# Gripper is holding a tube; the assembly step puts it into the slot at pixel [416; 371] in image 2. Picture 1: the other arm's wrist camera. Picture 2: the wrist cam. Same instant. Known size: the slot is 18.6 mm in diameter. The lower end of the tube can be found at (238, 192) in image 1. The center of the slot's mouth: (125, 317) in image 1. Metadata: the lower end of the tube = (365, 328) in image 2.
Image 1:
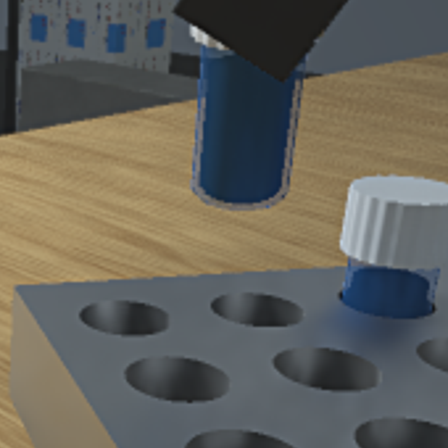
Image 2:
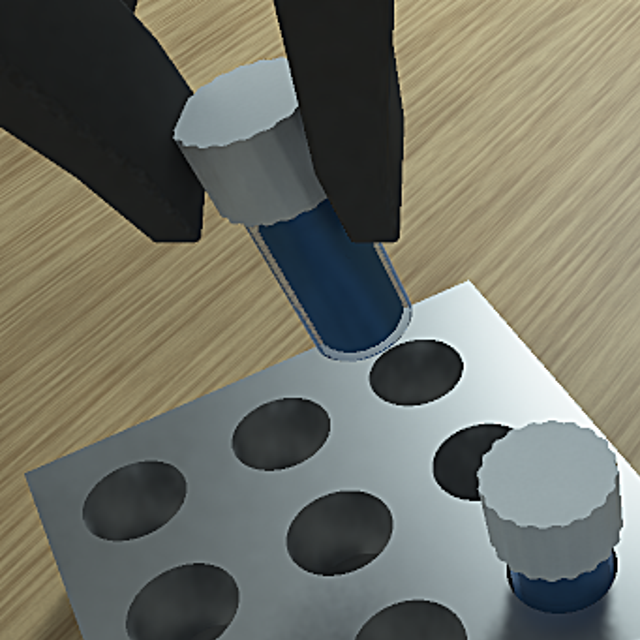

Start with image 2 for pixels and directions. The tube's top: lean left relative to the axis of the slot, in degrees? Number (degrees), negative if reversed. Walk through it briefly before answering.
Tip at (365, 328)
30 mm back along its center line: (285, 179)
If it were straight, that would be at (320, 174)
The difference has a component of 35.1 px left
At about 7.0 px/mm, that's 35.1 / 7.0 = 5.0 mm
Its top leans asin(5.0 / 30) = 10° that way, so its tip points right
=> 10
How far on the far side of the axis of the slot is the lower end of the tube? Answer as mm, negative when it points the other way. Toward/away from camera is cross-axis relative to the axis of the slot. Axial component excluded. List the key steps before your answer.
Image 2: tip at (365, 328), slot at (416, 371)
Image 1: tip at (238, 192), slot at (125, 317)
Let g be the gap along the axis, d the offset away from image 2's camera, and s the offset to the right in image 2
s ≈ -6.6 mm
In image 2 it looks 8.9 mm out along the axis: 0.73 g + 0.68 d + 0.01 s = 8.9
In image 1 it looks 18.4 mm across the axis (right is positive): -0.99 d - 0.11 s = 18.4
Solving: g = 28.9 mm, d = -17.9 mm
=> -17.9
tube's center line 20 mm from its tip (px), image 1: (249, 88)
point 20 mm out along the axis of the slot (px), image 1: (133, 224)
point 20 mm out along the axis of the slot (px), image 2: (395, 293)
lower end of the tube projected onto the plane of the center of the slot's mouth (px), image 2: (400, 444)
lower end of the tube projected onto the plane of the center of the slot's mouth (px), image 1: (220, 334)
